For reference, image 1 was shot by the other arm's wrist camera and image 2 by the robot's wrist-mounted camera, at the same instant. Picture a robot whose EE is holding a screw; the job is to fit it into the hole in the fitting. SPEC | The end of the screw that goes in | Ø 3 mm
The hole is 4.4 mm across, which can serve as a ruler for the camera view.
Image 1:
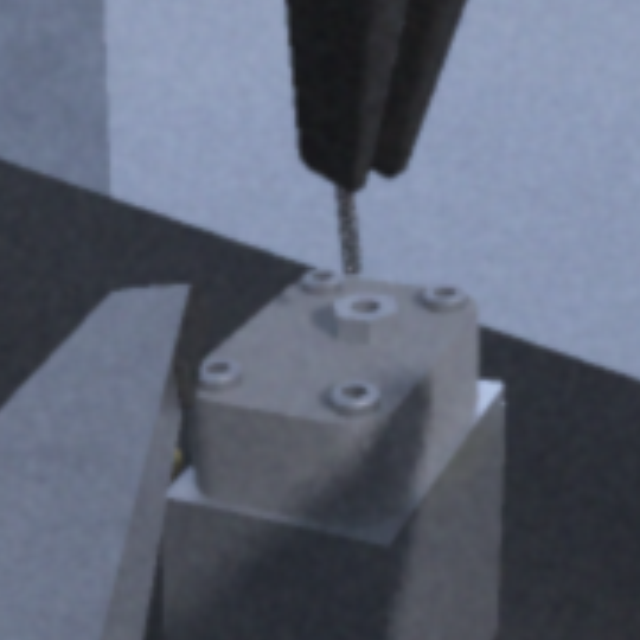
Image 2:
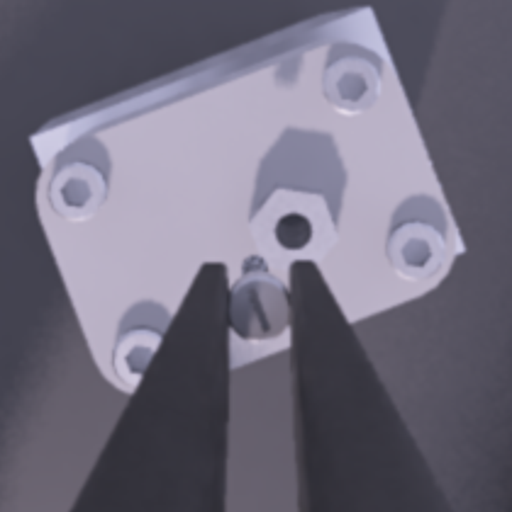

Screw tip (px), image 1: (352, 272)
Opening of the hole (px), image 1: (365, 306)
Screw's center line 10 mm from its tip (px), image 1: (346, 206)
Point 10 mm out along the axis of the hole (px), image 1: (362, 244)
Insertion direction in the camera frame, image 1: [0.06, 0.93, 0.37]
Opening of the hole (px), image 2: (293, 231)
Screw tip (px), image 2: (254, 268)
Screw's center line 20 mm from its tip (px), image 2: (258, 303)
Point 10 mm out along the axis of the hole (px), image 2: (296, 252)
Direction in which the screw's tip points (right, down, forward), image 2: [-0.04, 0.11, 0.99]
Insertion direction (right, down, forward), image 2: [-0.01, 0.02, 1.00]
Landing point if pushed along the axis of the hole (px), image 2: (254, 251)
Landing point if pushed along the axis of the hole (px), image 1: (355, 320)

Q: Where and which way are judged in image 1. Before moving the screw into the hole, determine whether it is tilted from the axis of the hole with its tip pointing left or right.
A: Right

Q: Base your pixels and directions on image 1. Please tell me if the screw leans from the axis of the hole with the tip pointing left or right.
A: Right

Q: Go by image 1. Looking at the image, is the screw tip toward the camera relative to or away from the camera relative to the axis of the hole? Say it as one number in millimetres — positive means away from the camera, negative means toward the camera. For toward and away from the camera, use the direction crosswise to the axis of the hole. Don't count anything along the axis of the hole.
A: -5

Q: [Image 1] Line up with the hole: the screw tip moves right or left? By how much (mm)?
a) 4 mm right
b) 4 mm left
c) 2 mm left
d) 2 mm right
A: d
